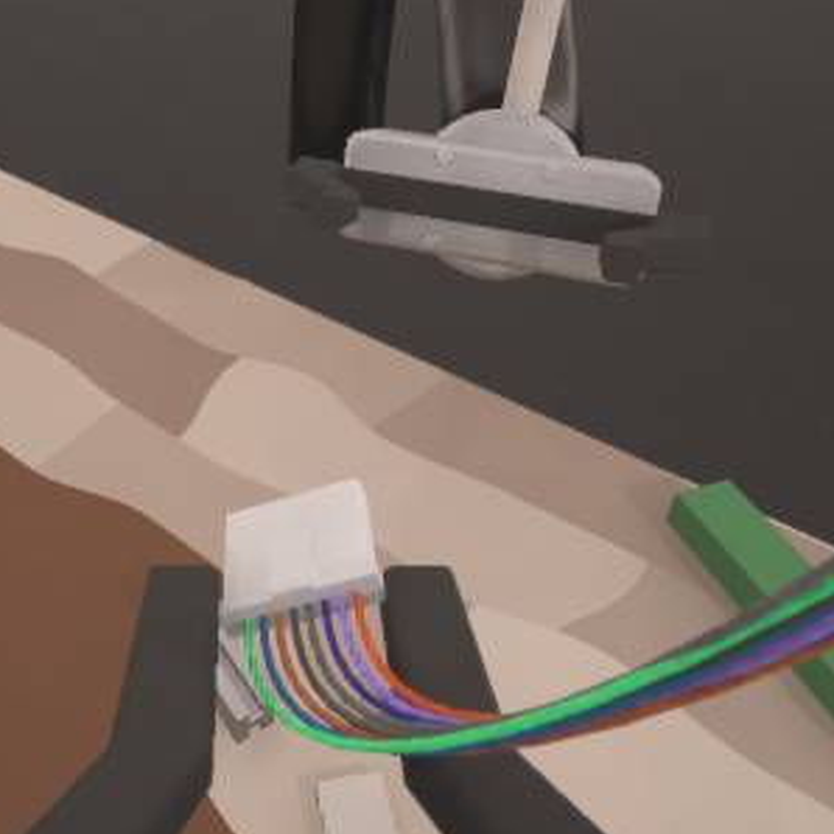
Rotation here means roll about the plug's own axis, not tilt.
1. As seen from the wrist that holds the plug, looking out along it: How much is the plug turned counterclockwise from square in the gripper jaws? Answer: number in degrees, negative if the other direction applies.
22

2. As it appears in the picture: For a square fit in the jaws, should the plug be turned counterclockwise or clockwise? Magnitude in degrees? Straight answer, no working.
Clockwise, 22°

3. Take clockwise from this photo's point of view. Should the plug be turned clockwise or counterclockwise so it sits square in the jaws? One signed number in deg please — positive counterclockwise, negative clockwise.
-22

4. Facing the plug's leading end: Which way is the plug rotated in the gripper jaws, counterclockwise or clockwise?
Clockwise
